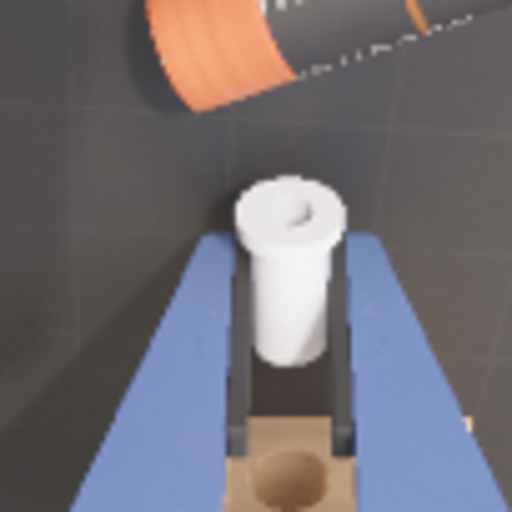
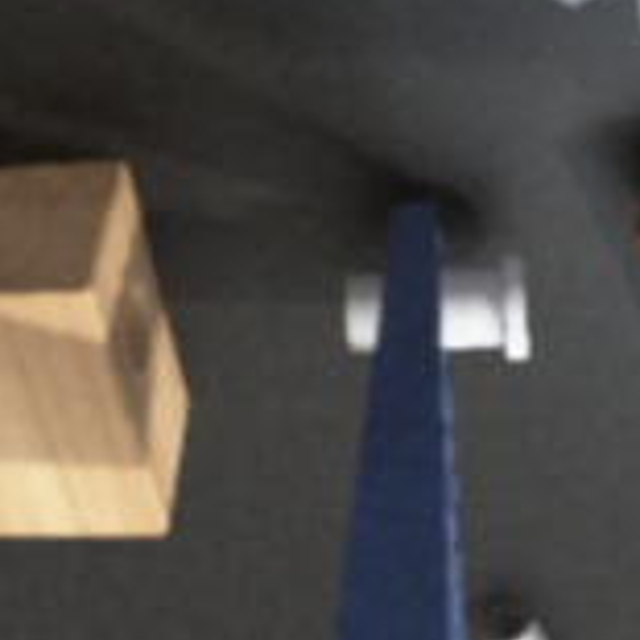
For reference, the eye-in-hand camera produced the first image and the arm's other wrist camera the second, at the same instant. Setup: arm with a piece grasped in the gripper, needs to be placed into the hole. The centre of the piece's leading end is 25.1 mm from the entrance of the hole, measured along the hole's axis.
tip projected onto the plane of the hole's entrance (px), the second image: (139, 322)
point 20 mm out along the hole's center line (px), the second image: (306, 320)
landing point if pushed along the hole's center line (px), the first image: (289, 473)
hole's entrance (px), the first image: (289, 478)
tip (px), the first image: (289, 338)
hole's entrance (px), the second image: (138, 327)
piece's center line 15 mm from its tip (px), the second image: (481, 306)
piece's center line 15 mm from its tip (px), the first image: (289, 244)
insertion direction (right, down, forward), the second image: [-1.00, 0.05, 0.04]
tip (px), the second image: (350, 313)
